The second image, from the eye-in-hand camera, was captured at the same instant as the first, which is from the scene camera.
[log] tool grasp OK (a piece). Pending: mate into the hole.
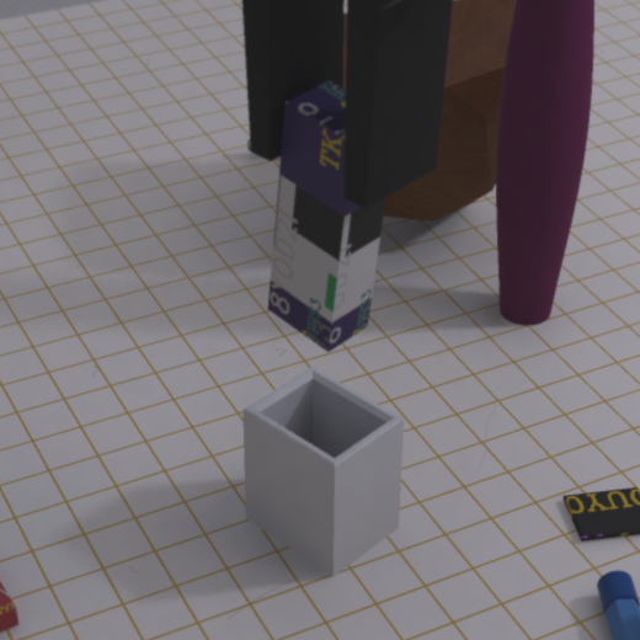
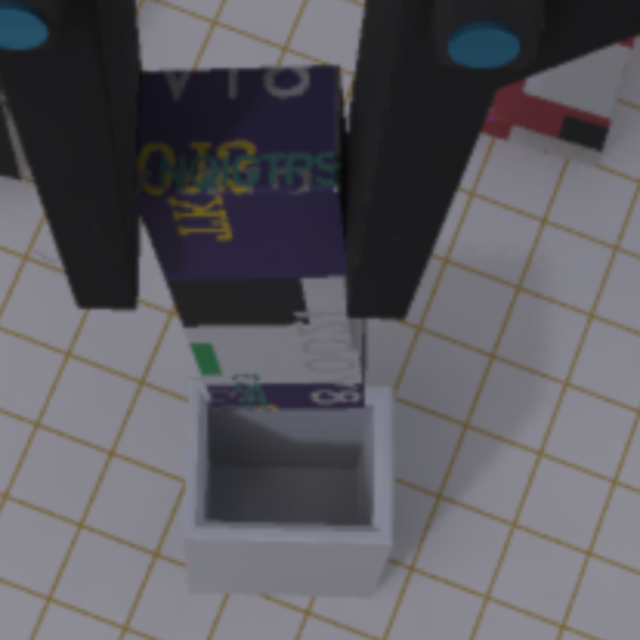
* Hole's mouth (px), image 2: x=290, y=460
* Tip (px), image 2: x=290, y=362
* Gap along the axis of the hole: 28.9 mm
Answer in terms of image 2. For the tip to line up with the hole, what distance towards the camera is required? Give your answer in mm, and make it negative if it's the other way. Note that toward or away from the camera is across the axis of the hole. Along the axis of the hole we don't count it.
3.2
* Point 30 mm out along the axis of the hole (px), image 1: x=324, y=307
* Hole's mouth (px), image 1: x=323, y=413
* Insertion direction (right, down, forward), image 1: [-0.03, 0.81, 0.58]
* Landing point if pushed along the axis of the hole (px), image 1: x=316, y=421
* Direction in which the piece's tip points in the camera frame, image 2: [0.08, 0.22, 0.97]
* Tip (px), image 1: x=317, y=319
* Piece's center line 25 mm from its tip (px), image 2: x=270, y=274
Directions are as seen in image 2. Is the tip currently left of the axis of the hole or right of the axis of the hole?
Left
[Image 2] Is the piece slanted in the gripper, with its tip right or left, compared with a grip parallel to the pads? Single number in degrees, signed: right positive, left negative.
7.4
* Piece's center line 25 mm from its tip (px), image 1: x=327, y=230
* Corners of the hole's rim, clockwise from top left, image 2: x=207, y=397, x=375, y=402, x=373, y=523, x=203, y=518
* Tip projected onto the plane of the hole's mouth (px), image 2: x=282, y=437
